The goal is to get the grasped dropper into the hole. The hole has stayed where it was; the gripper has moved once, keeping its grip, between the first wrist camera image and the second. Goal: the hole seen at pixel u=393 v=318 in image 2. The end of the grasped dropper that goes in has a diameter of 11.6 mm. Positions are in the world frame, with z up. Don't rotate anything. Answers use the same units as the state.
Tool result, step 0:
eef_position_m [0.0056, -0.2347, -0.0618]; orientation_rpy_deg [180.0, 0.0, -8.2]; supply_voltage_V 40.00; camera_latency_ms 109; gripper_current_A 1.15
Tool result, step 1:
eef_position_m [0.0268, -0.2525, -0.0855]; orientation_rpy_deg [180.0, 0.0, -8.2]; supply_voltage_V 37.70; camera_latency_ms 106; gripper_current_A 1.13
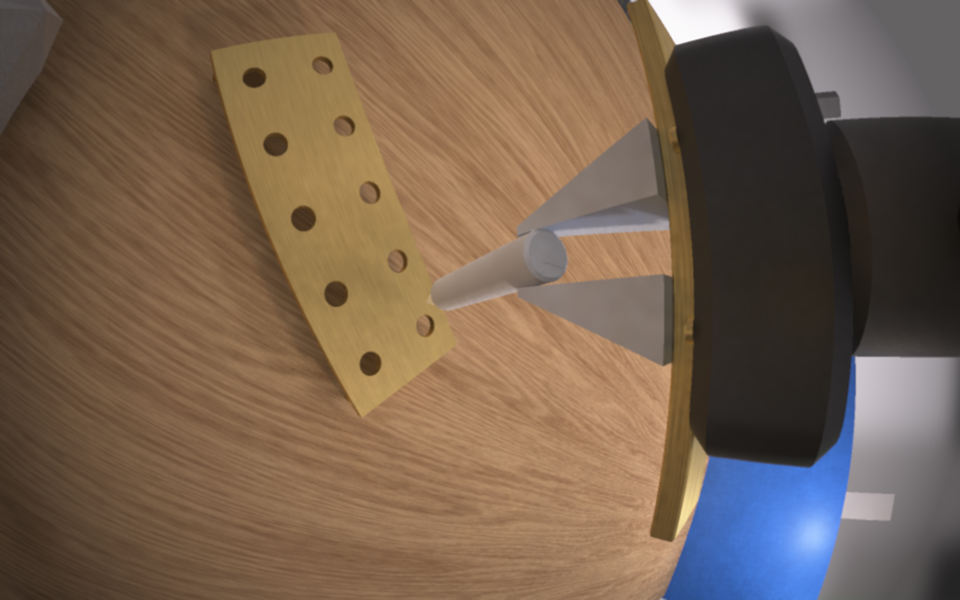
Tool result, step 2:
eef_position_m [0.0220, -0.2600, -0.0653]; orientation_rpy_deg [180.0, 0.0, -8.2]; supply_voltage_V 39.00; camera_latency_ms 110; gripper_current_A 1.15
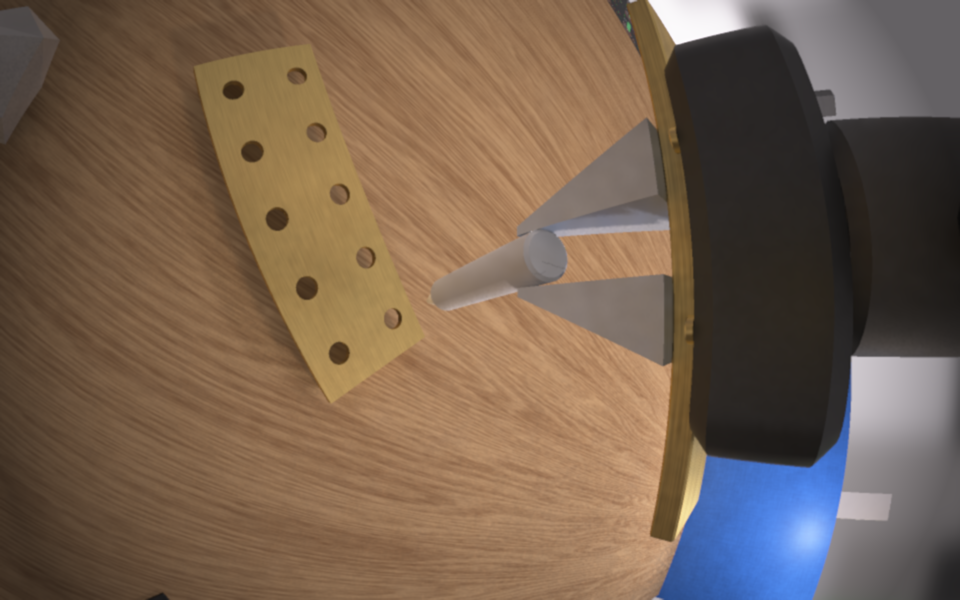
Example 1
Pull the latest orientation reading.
[180.0, 0.0, -8.2]
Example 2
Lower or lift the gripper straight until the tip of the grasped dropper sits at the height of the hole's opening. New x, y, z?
[0.0220, -0.2600, -0.1000]
